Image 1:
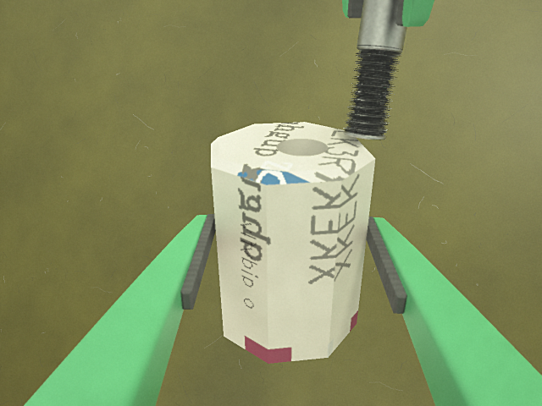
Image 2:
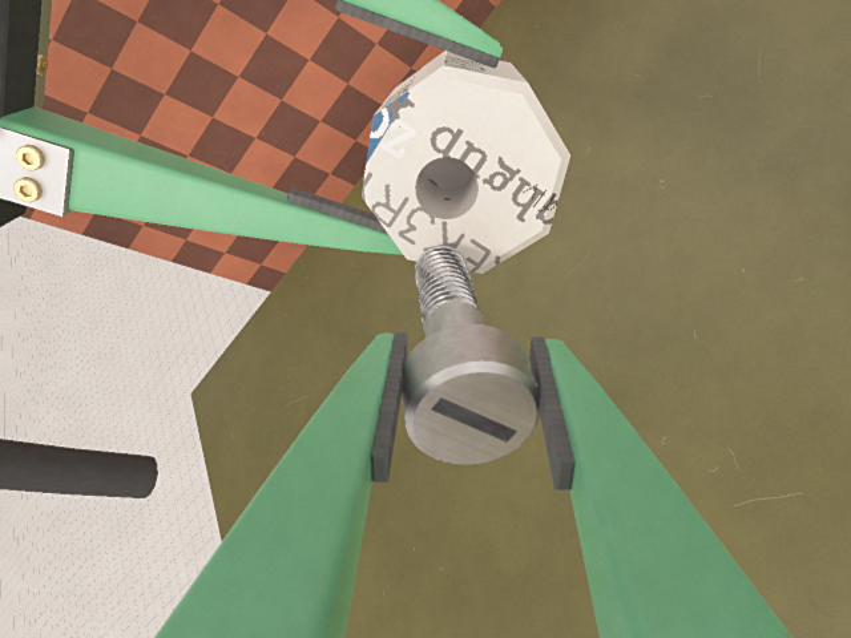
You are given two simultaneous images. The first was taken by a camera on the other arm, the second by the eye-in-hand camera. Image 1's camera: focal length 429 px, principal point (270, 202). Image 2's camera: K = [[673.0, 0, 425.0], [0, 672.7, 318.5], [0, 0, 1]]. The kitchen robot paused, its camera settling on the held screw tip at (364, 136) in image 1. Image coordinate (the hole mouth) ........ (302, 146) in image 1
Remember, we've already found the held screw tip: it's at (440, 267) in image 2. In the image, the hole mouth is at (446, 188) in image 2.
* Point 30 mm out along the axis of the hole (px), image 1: (305, 24)
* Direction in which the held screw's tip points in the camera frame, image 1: [-0.11, 0.95, 0.28]
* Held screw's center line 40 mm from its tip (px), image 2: (466, 382)
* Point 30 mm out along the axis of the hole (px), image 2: (443, 231)
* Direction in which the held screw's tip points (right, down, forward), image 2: [-0.10, -0.57, 0.82]
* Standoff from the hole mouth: 1.3 mm
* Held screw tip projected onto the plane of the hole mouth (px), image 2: (440, 265)
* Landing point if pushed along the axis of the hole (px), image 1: (363, 141)
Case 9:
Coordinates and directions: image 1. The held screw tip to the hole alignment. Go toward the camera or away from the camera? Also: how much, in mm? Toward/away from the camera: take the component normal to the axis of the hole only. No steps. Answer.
Toward, 6.7 mm
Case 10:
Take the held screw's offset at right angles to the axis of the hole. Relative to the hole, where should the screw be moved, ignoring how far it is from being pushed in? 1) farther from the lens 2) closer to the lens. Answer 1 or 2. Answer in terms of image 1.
2
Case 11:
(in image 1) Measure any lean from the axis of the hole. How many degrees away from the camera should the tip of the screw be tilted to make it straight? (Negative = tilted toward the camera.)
12°
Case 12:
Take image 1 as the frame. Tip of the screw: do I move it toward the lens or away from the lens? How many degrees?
Away from the lens, 12°
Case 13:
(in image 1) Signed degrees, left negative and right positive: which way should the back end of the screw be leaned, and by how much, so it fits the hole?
-5°
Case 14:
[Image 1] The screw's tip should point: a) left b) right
b
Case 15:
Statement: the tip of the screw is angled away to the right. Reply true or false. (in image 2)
false
